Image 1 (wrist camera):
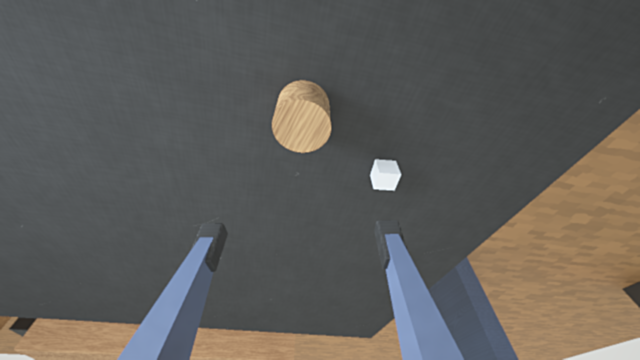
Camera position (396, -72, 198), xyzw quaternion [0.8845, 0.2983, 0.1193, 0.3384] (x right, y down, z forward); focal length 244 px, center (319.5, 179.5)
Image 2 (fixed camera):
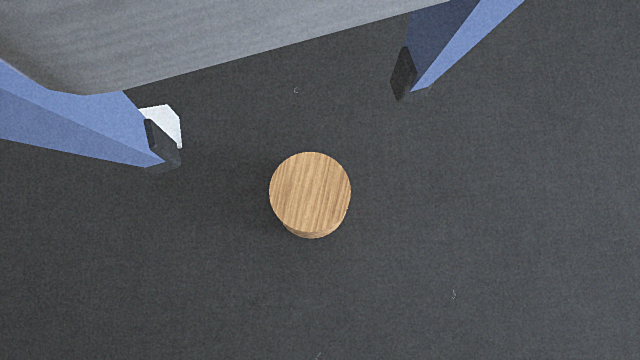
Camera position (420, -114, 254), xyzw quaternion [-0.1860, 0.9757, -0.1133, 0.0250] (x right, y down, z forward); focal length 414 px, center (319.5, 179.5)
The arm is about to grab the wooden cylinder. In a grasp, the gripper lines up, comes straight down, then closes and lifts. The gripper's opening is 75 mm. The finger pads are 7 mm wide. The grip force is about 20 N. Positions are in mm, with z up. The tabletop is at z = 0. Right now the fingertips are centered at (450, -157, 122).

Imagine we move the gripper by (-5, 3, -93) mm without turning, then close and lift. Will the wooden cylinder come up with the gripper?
Yes
